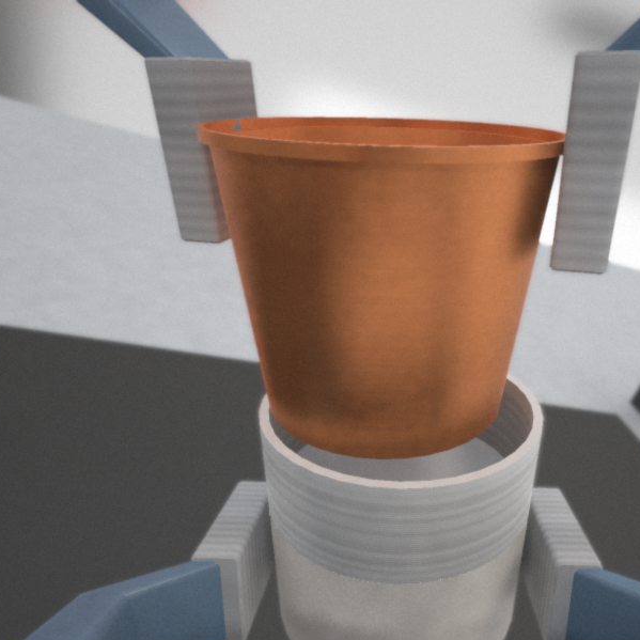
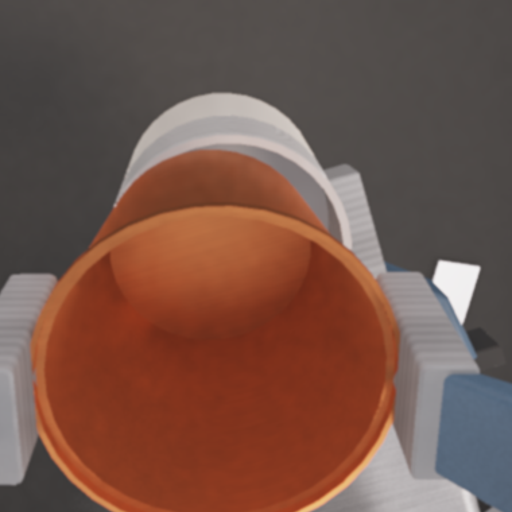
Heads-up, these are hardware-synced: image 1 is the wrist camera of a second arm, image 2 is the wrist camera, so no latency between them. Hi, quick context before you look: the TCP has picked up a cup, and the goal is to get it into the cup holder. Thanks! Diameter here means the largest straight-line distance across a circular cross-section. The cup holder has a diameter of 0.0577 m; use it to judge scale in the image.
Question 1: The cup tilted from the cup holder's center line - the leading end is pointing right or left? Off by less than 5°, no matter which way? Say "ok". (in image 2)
ok
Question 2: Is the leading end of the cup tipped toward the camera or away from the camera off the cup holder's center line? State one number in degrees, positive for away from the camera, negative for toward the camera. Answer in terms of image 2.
-2
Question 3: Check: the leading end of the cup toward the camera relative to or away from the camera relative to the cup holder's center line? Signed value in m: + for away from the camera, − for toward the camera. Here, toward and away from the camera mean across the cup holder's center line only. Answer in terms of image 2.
-0.0024
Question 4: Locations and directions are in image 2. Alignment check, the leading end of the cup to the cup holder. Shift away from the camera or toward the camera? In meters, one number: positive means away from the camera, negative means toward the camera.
0.0024
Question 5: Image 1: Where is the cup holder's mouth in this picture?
(402, 402)
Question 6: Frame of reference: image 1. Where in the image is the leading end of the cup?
(385, 391)
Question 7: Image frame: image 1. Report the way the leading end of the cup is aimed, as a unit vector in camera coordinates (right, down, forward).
[-0.03, 0.88, 0.48]
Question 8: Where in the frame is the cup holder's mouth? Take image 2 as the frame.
(228, 255)
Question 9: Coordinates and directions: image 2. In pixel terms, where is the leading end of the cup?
(211, 249)
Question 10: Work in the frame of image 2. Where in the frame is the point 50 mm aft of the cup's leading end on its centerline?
(216, 368)
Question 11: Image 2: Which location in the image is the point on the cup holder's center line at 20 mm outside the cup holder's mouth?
(232, 291)
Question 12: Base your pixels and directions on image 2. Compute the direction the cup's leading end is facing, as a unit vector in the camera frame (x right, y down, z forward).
[-0.05, -0.26, 0.96]
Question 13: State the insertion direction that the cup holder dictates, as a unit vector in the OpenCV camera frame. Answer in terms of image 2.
[-0.04, -0.23, 0.97]
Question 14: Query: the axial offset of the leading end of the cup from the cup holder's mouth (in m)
0.0009 m
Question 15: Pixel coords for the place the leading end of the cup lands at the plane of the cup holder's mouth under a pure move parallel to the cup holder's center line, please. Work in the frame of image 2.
(210, 247)
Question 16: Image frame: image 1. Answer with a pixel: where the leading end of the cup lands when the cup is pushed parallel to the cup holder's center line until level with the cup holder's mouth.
(385, 394)
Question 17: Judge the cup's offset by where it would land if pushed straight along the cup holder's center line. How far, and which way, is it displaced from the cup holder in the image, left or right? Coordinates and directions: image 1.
3.6 mm left
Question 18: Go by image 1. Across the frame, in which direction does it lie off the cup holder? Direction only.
left
